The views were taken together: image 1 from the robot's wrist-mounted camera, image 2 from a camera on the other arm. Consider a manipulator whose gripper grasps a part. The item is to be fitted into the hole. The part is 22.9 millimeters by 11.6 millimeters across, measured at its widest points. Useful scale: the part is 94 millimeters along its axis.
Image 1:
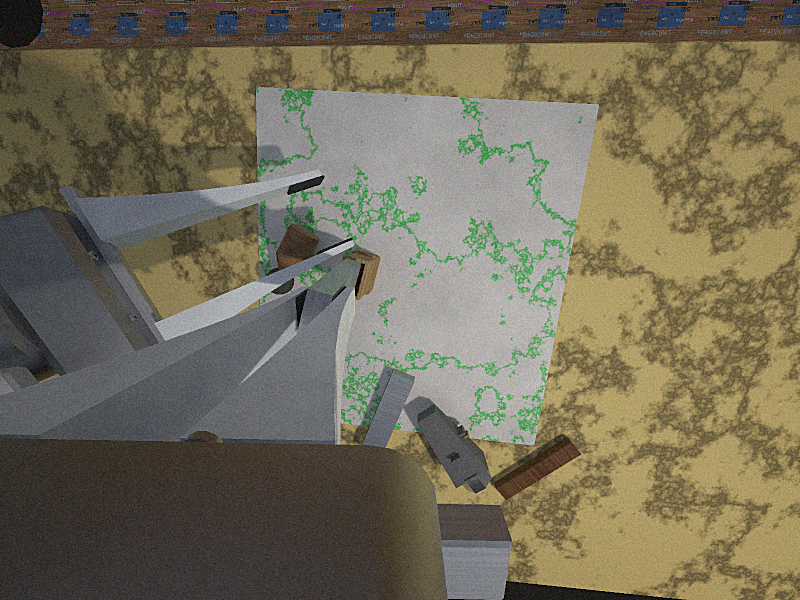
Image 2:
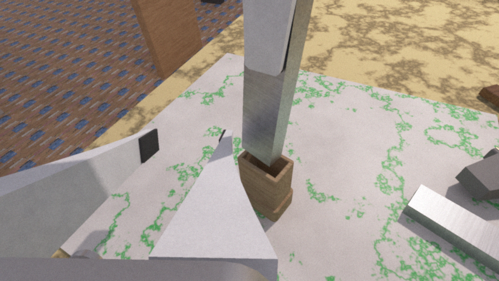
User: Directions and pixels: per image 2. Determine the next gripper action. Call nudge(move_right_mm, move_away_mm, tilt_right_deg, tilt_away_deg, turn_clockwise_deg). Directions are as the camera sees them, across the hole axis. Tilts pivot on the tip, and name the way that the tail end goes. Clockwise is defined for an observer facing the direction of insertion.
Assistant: nudge(2.4, -1.6, -6, -1, -2)
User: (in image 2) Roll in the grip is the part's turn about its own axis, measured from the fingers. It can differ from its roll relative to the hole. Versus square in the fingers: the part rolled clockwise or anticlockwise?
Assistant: Clockwise
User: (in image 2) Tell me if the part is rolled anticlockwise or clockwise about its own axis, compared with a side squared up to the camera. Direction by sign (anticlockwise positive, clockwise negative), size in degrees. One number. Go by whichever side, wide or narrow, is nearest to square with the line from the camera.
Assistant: -35
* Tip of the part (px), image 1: [350, 275]
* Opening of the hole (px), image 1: [351, 277]
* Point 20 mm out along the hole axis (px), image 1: [345, 281]
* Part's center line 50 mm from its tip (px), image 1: [335, 291]
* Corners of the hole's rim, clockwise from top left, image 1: [346, 258], [364, 264], [356, 296], [338, 291]
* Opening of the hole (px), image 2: [265, 159]
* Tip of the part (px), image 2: [261, 151]
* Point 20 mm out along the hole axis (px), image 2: [264, 138]
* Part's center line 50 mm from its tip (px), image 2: [269, 83]
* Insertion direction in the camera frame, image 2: [0.06, 0.67, 0.74]
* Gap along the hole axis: 6.1 mm
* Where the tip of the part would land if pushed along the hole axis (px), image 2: [261, 157]
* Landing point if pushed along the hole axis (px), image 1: [352, 274]
